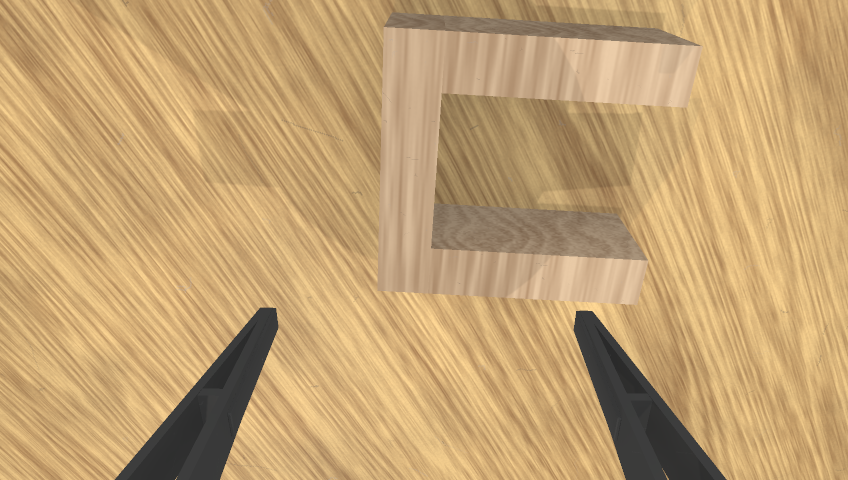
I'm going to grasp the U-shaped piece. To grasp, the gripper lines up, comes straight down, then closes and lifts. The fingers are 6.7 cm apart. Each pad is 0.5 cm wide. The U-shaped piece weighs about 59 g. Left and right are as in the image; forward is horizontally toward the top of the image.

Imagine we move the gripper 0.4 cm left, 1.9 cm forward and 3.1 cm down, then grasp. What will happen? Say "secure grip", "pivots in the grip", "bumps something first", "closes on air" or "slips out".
closes on air
